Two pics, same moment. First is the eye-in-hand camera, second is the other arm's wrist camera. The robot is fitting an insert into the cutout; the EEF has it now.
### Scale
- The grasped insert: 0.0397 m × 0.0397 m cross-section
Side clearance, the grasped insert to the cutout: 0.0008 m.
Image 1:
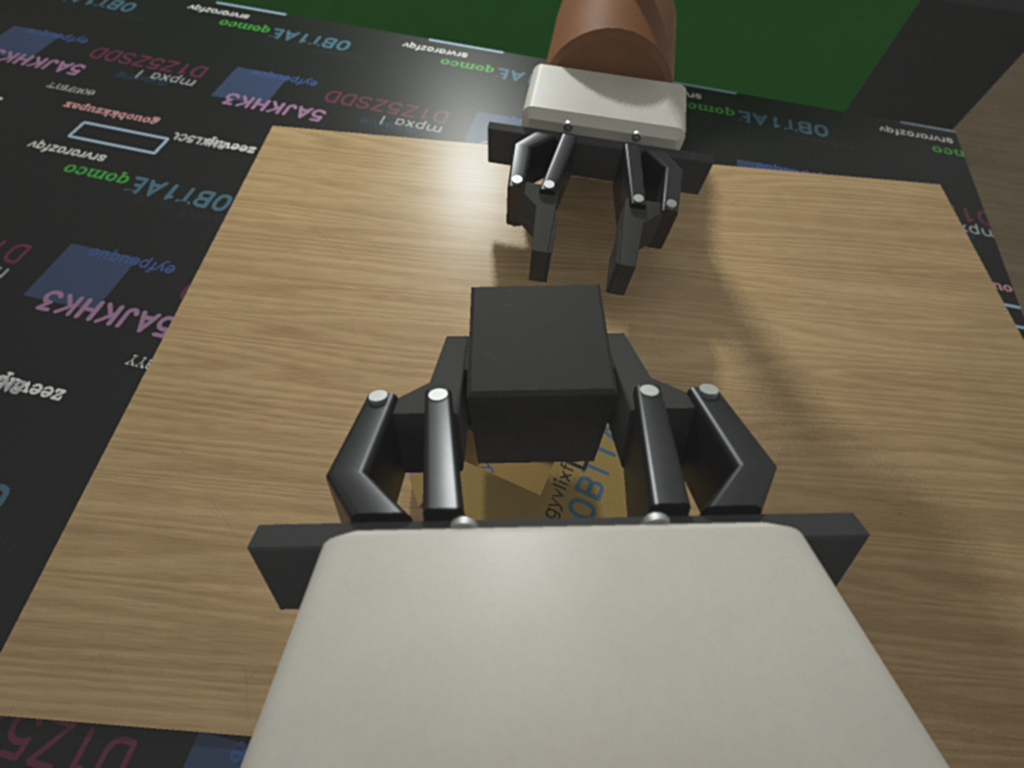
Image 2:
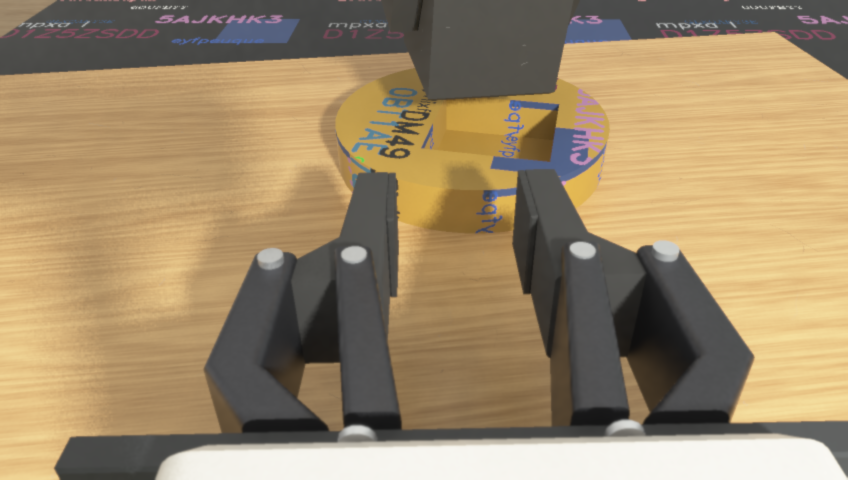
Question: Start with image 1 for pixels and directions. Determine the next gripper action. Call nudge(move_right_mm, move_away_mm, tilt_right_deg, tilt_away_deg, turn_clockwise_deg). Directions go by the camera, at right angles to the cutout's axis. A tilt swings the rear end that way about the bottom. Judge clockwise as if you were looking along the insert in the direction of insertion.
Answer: nudge(-7.0, 1.3, 4, -4, 25)
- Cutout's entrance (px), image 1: (512, 428)
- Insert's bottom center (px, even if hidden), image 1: (533, 413)
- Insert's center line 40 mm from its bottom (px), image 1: (537, 347)
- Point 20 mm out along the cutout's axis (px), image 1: (515, 407)
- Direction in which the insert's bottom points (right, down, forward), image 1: [0.01, 0.54, 0.84]
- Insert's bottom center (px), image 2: (474, 68)
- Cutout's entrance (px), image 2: (493, 125)
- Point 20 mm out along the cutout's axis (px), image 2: (497, 69)
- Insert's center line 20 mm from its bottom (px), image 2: (481, 7)
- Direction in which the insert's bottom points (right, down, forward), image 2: [-0.05, 0.75, 0.66]
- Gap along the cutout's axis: 19.8 mm
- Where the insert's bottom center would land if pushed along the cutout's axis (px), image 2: (472, 123)
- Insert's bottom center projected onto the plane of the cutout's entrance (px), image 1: (529, 433)
